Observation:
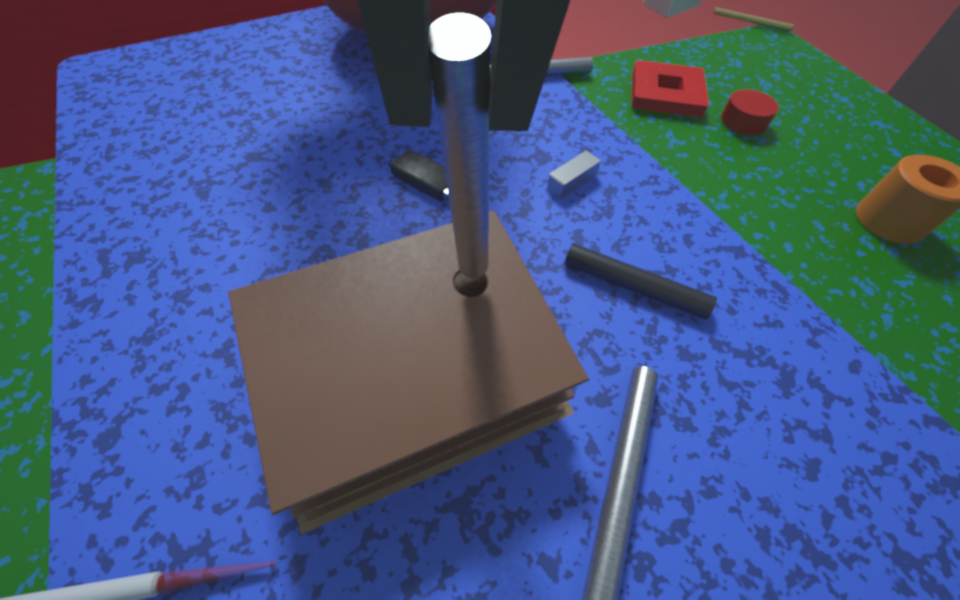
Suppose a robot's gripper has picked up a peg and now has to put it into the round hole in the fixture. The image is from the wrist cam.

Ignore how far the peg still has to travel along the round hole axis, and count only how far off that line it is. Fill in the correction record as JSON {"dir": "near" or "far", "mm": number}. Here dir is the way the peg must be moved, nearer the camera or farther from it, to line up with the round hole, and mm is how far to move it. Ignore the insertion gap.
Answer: {"dir": "near", "mm": 1.1}
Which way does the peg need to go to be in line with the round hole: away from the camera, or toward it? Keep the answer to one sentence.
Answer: It needs to go toward the camera.
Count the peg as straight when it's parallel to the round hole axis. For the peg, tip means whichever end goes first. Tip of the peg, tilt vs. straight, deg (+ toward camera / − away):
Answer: -9°
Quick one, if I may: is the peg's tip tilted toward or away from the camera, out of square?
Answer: Away
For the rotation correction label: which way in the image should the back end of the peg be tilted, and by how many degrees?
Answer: Right, 4°
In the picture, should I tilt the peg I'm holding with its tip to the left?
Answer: Yes
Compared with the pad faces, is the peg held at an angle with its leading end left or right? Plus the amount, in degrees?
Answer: right, 4°
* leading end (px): (473, 264)
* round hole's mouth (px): (470, 281)
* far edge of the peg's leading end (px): (474, 250)
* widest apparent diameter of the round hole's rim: 34 px
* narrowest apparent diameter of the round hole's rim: 29 px
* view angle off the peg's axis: 25°
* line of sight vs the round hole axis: 31°
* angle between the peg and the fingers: 10°
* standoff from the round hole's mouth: 8.2 mm
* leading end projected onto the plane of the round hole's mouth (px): (472, 278)
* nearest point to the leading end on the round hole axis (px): (471, 267)
